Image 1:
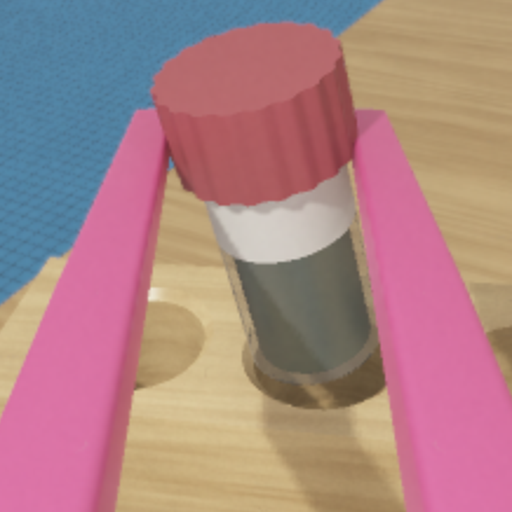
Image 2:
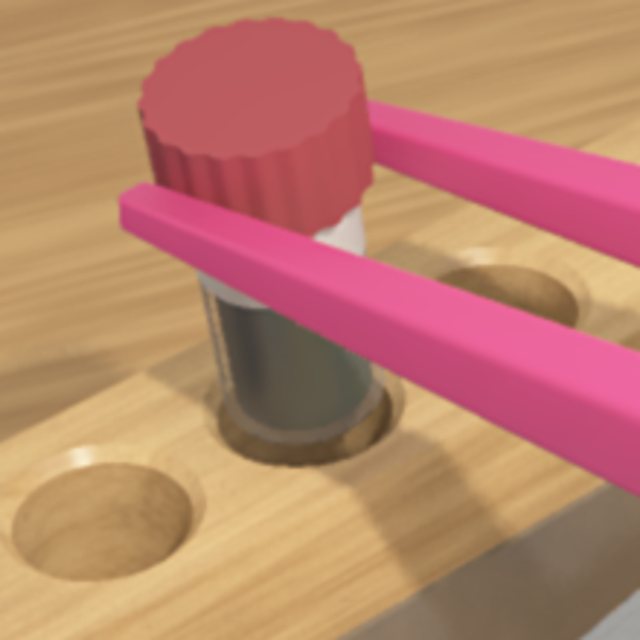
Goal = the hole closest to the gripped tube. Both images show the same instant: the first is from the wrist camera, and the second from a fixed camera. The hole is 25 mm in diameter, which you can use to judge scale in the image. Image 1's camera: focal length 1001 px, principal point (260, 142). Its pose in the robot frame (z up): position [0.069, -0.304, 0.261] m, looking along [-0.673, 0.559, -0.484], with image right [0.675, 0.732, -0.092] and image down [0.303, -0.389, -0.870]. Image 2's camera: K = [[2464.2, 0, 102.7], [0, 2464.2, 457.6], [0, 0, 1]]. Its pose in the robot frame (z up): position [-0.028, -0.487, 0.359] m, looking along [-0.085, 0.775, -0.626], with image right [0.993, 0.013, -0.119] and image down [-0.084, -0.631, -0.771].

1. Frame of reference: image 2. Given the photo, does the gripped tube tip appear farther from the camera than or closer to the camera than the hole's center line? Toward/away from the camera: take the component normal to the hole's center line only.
Closer
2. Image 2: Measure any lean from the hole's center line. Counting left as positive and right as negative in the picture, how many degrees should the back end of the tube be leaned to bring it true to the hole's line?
-4°
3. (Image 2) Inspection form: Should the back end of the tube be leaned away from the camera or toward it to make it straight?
The back end should be leaned 6° away from the camera.
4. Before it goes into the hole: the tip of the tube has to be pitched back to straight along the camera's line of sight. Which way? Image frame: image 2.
Toward the lens
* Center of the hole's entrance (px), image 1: (324, 350)
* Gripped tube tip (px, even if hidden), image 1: (316, 340)
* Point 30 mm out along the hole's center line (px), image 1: (312, 205)
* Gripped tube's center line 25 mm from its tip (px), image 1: (286, 223)
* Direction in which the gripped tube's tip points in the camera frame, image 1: [0.22, 0.84, 0.50]
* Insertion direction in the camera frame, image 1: [0.09, 0.87, 0.48]
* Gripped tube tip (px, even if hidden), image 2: (305, 390)
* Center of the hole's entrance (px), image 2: (303, 402)
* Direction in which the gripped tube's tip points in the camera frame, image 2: [0.19, 0.69, 0.70]
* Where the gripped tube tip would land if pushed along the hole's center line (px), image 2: (306, 411)
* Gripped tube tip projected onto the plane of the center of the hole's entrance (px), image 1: (317, 356)
